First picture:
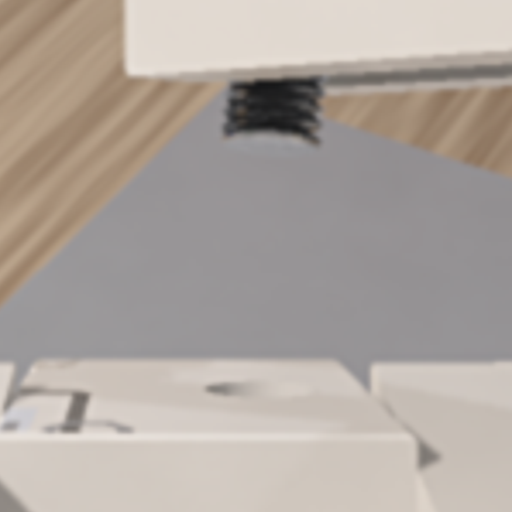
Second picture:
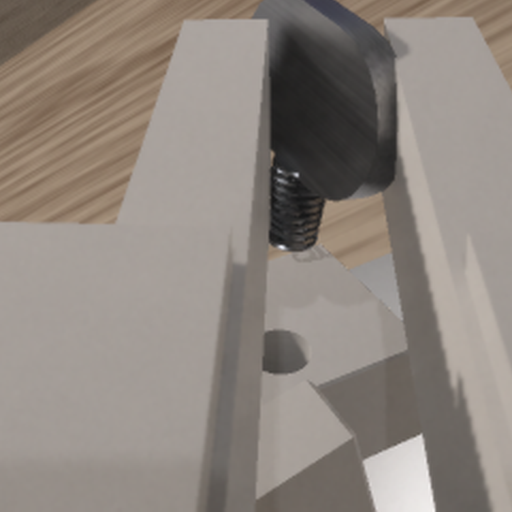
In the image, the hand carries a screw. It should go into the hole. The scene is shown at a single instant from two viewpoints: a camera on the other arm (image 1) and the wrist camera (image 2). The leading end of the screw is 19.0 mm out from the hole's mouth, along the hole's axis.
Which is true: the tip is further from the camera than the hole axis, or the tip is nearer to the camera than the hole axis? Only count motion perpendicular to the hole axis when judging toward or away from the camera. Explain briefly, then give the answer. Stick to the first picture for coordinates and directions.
The first picture: tip at (270, 147), hole at (261, 389)
The second picture: tip at (287, 235), hole at (279, 351)
Let g be the gap along the axis, d the offset away from the first picture's camera, and s the offset to the right in the first picture
s ≈ 0.6 mm
In the first picture it looks 19.0 mm out along the axis: 0.99 g + 0.14 d = 19.0
In the second picture it looks 1.3 mm across the axis (right is positive): 0.91 d + 0.42 s = 1.3
Solving: g = 19.0 mm, d = 1.2 mm
=> further

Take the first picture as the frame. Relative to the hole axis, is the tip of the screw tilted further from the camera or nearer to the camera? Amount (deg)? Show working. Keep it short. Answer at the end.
If it were straight, the screw would be seen about 91° from end-on
It's seen about 101° from end-on
Its tail end leans 101 - 91 = 10° further from the camera, so its tip points nearer to the camera
=> 10° nearer

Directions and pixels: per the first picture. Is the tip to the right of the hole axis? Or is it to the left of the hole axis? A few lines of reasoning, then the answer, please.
Tip at (270, 147), hole at (261, 389)
Gap along the axis ≈ 19.0 mm
Pushed straight in, it lands at (269, 387)
Its miss has a component of 7.8 px to the right
Scale that way ≈ 12.85 px/mm
Offset = 7.8 / 12.85 = 0.6 mm
=> right

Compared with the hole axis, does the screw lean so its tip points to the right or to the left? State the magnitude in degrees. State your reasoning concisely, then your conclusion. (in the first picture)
Tip at (270, 147)
10 mm back along its center line: (282, 22)
If it were straight, that would be at (270, 18)
The difference has a component of 11.8 px to the right
At about 13.07 px/mm, that's 11.8 / 13.07 = 0.9 mm
Its tail end leans asin(0.9 / 10) = 5° that way, so its tip points to the left
=> 5° left
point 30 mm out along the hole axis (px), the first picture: (262, 4)
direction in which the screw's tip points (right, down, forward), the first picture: [-0.10, 0.99, -0.05]
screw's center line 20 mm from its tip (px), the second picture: (316, 101)
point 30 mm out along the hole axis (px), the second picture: (275, 162)
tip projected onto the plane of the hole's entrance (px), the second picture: (289, 351)
